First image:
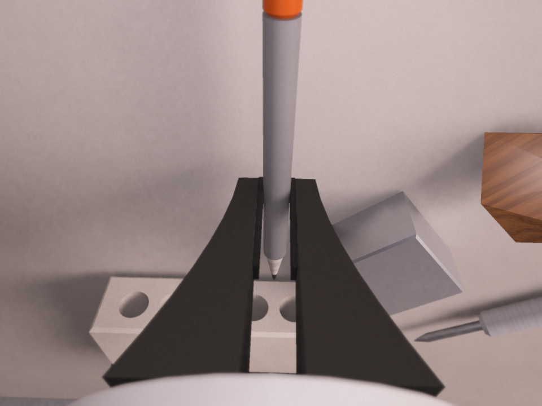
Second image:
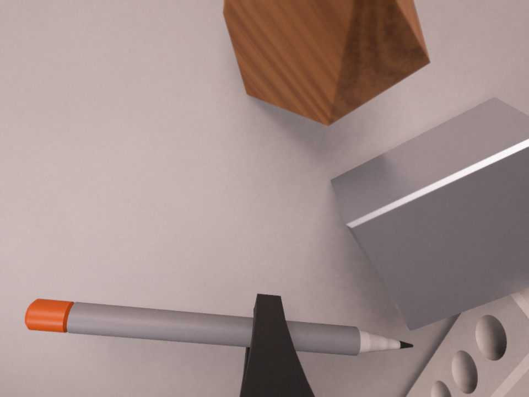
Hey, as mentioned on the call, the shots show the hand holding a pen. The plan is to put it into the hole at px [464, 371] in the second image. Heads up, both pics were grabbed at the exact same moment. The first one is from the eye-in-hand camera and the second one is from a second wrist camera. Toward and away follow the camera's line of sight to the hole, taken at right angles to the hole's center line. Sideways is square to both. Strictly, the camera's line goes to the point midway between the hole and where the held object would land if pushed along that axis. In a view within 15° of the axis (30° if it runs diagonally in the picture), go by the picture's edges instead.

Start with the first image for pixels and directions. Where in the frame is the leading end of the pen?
(274, 278)
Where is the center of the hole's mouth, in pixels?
(253, 307)
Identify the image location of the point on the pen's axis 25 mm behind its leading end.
(275, 237)
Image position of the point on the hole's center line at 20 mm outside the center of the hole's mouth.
(252, 281)
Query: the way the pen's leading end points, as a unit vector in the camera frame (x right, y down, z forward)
[-0.01, 0.70, 0.72]
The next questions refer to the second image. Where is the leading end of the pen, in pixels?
(412, 345)
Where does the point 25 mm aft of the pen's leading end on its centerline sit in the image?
(331, 339)
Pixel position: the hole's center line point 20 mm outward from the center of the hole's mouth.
(403, 367)
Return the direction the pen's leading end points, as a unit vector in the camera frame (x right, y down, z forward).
[0.99, 0.12, 0.11]
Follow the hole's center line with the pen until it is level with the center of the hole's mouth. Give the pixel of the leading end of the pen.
(473, 350)
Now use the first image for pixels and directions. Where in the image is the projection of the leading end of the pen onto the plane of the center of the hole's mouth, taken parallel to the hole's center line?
(273, 304)
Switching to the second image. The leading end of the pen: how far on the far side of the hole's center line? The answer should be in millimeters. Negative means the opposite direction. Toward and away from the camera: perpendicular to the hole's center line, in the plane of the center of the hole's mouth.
-5.7
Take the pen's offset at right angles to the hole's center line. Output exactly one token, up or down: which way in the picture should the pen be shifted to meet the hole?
down
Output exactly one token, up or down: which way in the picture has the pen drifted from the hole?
up
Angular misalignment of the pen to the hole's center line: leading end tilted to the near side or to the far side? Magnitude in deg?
0.4° to the far side
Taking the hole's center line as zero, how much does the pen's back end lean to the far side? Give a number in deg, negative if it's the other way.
-0.4
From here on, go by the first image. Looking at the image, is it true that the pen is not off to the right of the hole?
No
